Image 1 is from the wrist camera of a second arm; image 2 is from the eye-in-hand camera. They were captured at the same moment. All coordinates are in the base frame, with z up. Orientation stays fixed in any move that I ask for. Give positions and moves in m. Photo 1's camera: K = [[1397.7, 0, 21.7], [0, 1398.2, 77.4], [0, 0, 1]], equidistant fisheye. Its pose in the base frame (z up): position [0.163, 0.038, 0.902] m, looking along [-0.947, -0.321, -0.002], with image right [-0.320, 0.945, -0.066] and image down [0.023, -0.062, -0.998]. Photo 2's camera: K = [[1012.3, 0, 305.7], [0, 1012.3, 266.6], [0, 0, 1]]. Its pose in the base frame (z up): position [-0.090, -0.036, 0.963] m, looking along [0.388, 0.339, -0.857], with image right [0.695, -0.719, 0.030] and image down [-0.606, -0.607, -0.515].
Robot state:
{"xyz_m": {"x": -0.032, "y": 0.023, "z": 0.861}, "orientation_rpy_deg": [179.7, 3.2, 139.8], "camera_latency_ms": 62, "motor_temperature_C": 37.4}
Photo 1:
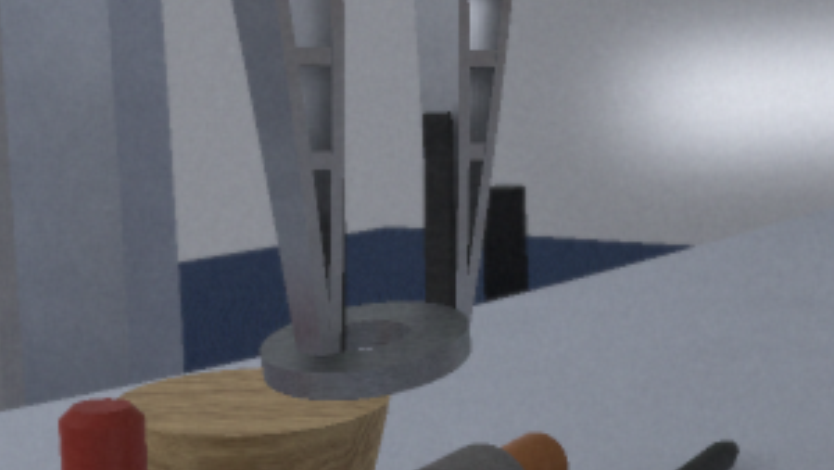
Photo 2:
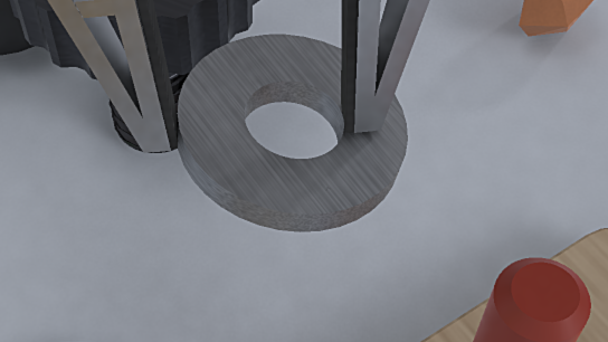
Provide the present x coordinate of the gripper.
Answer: -0.032
